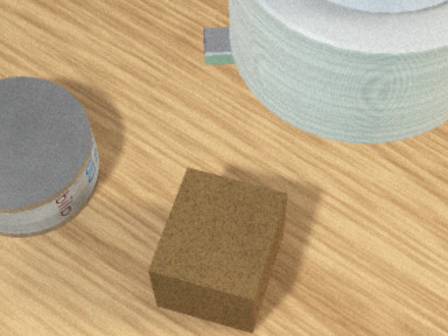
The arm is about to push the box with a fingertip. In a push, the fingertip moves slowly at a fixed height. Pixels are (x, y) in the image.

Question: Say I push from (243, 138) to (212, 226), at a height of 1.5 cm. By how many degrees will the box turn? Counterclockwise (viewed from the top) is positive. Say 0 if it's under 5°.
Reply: 20
